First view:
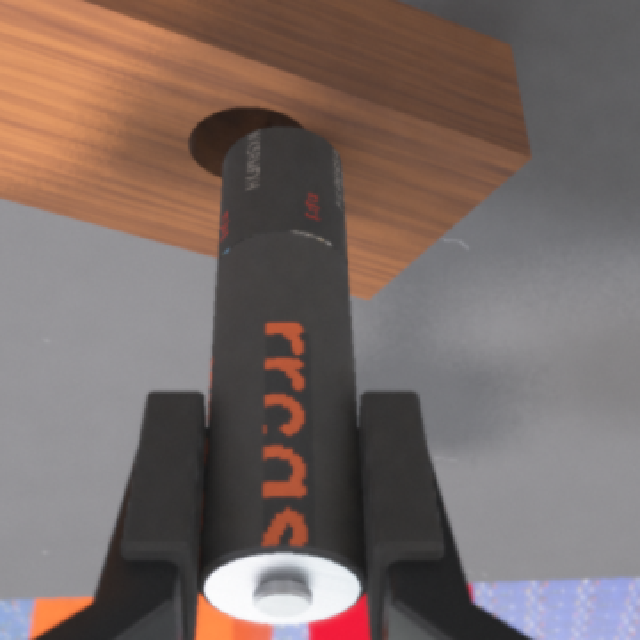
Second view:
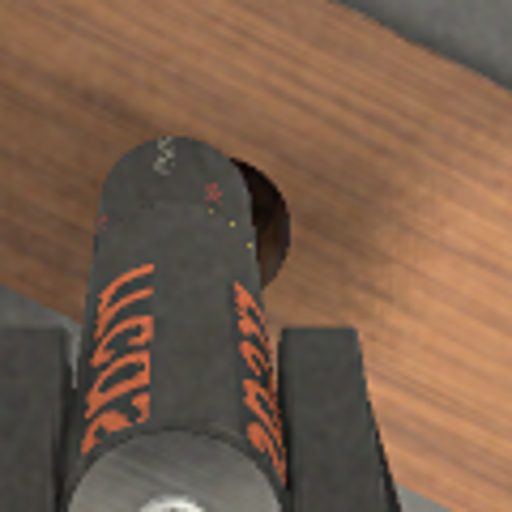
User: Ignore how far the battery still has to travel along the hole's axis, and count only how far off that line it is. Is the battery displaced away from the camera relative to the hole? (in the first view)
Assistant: Yes
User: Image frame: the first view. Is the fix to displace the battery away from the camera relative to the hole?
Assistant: No
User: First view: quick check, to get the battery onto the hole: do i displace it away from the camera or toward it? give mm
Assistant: toward the camera, 3 mm
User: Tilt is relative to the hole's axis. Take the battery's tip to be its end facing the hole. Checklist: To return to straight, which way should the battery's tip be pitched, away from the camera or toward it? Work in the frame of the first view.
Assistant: The tip should be pitched 8.5° toward the camera.
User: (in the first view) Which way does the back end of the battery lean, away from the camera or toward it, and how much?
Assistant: Toward the camera, 8.5 degrees.
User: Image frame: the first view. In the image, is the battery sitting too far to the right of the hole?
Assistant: Yes
